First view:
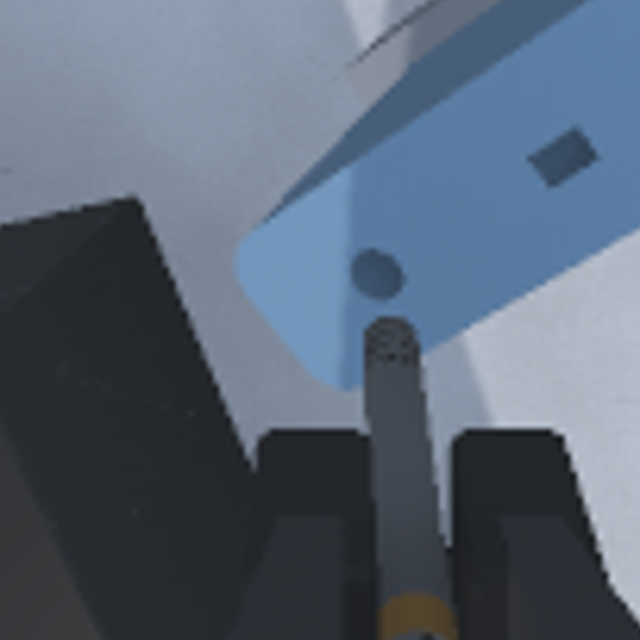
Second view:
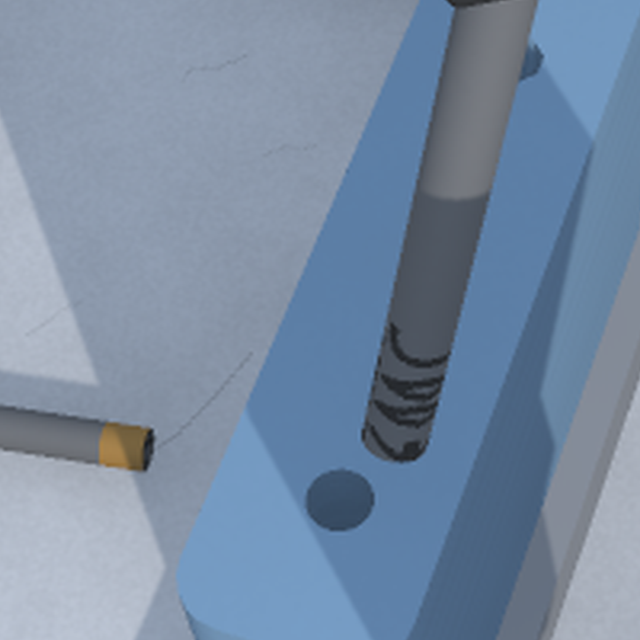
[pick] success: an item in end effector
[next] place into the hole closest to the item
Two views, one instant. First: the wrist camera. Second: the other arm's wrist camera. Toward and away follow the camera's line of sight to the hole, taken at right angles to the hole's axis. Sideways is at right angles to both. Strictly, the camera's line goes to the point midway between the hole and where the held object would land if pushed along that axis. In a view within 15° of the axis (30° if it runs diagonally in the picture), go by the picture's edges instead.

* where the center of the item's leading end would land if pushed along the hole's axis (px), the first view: (421, 299)
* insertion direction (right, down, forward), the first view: [0.35, -0.50, 0.79]
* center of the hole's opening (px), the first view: (376, 275)
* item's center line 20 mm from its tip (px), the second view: (447, 214)
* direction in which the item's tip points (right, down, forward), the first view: [0.00, -0.37, 0.93]
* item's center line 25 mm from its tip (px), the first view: (400, 455)

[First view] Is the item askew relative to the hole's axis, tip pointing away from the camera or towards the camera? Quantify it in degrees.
20° away
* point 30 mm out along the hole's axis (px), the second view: (305, 288)
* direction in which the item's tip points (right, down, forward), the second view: [-0.18, 0.72, 0.67]

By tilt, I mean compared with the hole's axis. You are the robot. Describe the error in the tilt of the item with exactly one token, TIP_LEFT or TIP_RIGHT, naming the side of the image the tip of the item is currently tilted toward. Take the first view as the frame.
TIP_LEFT

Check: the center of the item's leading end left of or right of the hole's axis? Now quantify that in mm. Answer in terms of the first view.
4 mm right

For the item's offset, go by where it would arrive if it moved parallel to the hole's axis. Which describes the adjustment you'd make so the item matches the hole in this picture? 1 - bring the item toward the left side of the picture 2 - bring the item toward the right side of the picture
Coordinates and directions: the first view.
1
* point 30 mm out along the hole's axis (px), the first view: (242, 446)
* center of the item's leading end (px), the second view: (394, 439)
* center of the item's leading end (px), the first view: (390, 341)
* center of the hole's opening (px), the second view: (339, 500)
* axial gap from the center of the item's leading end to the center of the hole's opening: 8 mm
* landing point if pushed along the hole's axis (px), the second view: (399, 490)

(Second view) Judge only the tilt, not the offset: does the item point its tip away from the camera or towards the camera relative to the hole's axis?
towards

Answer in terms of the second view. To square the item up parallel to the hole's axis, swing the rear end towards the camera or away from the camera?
towards
